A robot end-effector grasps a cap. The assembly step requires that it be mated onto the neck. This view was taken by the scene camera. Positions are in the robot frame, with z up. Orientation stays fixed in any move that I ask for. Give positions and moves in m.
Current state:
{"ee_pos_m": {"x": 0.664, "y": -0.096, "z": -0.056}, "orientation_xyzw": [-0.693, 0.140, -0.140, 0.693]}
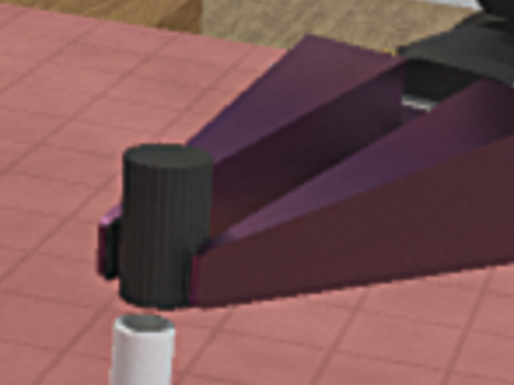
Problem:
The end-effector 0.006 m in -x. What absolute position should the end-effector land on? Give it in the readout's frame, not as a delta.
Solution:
{"x": 0.658, "y": -0.096, "z": -0.056}
